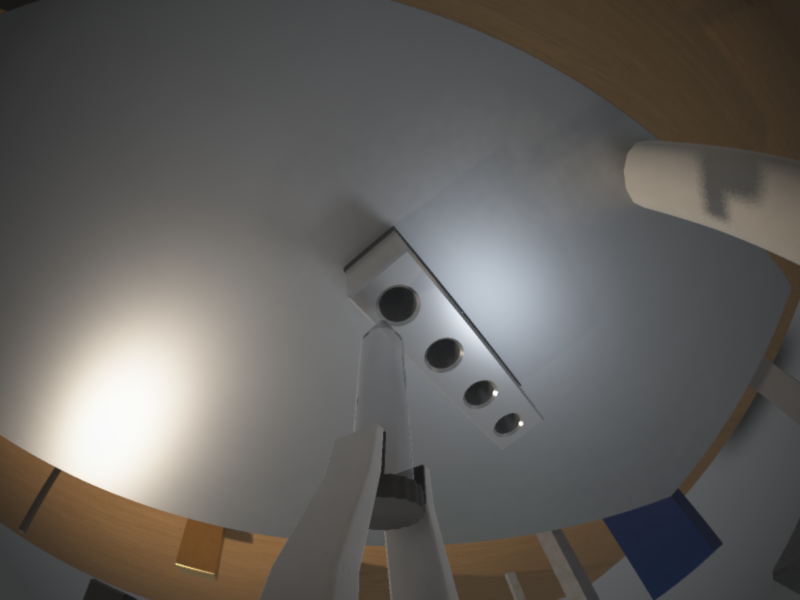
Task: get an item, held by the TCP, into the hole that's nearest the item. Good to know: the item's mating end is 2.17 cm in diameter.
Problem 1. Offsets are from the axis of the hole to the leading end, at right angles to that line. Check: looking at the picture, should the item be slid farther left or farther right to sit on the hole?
Farther right

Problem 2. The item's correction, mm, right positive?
11.6 mm

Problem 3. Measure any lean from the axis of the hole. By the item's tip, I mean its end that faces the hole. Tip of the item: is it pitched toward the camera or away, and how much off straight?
Toward, 6°

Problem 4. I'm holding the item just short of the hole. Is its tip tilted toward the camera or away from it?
Toward the camera.

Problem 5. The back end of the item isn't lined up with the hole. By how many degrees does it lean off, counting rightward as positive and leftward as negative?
-8°

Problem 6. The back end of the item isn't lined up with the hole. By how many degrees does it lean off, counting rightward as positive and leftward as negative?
-8°

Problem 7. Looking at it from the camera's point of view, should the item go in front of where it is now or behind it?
front

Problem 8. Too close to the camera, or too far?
Too far.
